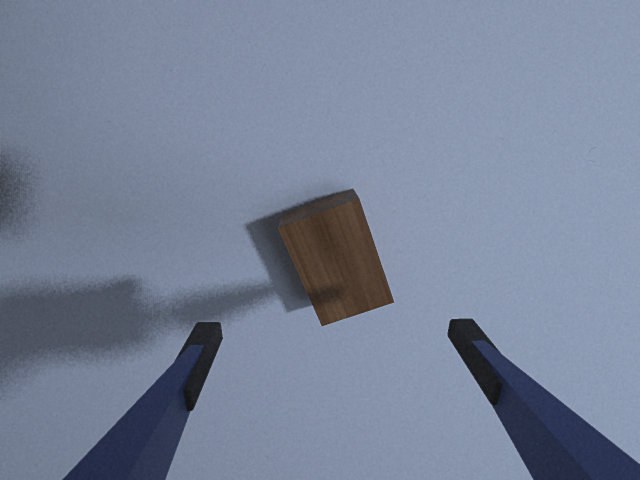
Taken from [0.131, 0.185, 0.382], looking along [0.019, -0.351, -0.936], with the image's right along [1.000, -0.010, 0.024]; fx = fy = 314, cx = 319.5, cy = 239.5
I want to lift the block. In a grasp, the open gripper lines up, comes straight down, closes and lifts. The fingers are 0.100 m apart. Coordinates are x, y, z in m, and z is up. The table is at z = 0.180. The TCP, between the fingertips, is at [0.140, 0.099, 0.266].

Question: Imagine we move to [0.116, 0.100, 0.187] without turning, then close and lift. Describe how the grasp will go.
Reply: A finger hits the block on the way in.

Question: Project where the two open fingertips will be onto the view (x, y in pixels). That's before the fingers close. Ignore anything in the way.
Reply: [217, 258] and [365, 257]

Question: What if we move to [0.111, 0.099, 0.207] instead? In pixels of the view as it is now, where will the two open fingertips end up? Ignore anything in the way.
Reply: [199, 272] and [362, 270]

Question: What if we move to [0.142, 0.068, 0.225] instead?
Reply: [250, 331] and [416, 329]

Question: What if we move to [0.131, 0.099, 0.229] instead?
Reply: [224, 288] and [405, 287]

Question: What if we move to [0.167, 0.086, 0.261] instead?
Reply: [285, 346] and [495, 343]

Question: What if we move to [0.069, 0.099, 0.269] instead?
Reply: [51, 339] and [287, 335]

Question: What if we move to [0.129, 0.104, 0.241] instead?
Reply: [212, 292] and [408, 290]
